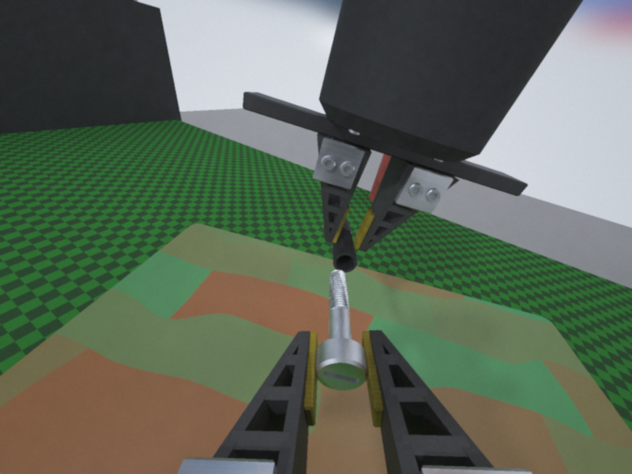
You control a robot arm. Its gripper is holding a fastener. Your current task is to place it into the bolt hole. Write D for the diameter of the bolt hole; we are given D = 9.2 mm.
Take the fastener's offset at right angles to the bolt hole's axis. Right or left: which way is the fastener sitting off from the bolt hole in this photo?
left
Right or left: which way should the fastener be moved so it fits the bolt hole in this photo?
right
